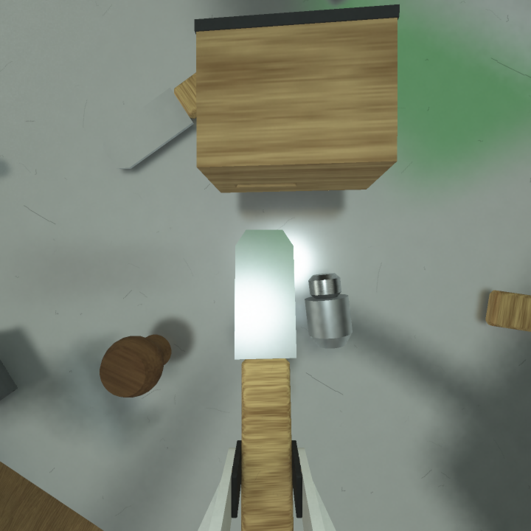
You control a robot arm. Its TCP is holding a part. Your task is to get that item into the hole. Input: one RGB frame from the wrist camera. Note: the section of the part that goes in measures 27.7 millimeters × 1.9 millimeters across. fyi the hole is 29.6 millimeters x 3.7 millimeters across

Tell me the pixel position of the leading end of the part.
(264, 230)
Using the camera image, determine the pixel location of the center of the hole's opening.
(265, 185)
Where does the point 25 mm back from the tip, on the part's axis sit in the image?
(264, 281)
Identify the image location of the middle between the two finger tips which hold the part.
(266, 457)
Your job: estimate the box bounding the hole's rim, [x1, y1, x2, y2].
[236, 183, 295, 187]
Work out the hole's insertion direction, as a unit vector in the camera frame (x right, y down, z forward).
[0.00, -1.00, -0.01]
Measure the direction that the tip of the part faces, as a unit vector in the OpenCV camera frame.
[-0.01, -0.99, 0.15]
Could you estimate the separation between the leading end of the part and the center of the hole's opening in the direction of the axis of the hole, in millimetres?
23.5
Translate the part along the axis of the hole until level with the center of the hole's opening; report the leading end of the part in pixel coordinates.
(264, 181)
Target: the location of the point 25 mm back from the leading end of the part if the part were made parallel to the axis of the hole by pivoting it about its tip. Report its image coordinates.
(264, 281)
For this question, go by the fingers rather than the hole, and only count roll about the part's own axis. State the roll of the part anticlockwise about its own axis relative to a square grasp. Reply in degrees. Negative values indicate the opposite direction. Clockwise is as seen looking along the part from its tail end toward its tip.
-3.8
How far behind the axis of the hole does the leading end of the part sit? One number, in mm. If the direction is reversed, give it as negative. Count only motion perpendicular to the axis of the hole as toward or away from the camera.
-7.2
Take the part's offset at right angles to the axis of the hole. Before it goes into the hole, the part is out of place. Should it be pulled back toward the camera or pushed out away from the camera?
Pushed out
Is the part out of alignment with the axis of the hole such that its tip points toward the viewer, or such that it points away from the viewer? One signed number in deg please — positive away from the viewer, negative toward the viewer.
9.3
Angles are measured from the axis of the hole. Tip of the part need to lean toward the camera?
Yes
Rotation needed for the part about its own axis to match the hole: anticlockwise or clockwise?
anticlockwise
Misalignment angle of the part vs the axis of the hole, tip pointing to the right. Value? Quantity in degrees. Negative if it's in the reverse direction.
-0.4
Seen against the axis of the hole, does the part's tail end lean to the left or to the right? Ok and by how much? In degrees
0.4° right
